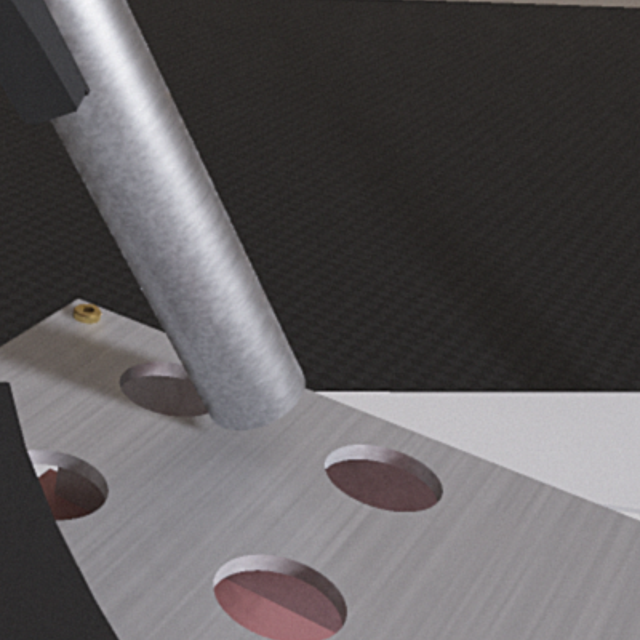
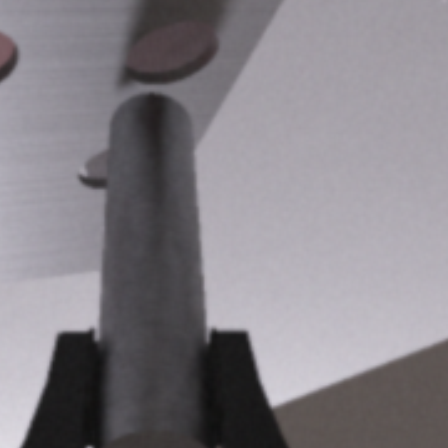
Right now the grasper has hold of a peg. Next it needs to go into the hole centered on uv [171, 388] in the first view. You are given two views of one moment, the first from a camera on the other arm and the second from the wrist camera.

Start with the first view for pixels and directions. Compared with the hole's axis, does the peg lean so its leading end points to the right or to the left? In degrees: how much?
Right, 31°
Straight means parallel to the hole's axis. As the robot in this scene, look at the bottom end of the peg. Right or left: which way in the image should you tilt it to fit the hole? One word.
left
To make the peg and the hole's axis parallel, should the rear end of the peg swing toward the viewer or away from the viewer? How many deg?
Away, 13°
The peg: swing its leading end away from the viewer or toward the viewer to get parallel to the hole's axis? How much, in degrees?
Toward, 13°
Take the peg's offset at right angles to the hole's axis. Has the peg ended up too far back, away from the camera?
No
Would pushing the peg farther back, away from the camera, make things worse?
No
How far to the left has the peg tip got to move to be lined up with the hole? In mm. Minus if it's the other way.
15
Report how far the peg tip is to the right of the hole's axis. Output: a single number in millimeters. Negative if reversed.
15
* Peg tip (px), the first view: (256, 395)
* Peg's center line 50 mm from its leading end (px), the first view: (139, 164)
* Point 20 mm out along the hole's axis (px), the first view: (190, 292)
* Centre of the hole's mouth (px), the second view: (172, 54)
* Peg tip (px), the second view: (151, 130)
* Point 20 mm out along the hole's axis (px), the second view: (202, 142)
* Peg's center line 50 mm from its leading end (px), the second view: (152, 280)
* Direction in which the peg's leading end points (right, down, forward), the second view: [-0.02, -0.67, 0.74]
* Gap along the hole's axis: 6 mm
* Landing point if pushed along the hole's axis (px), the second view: (142, 105)
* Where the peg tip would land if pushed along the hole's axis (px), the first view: (248, 425)
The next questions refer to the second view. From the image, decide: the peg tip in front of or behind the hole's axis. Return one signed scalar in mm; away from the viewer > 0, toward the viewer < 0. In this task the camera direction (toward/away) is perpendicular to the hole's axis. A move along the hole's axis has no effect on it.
14
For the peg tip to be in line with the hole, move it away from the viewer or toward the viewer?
Toward
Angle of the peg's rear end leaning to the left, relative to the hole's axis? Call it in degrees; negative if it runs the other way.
8
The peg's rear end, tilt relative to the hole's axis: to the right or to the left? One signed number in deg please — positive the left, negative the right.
8
